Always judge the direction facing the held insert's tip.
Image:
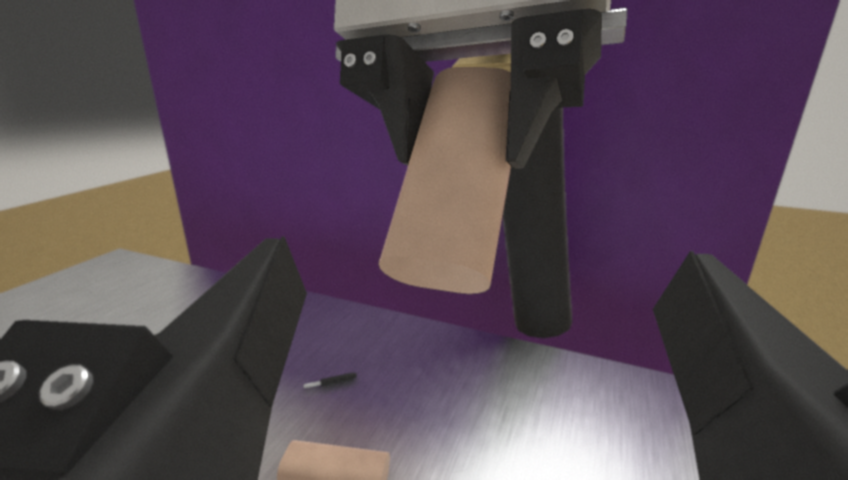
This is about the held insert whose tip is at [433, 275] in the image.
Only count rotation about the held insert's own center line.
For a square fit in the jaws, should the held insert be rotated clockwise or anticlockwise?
Anticlockwise
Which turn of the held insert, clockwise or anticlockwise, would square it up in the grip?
Anticlockwise
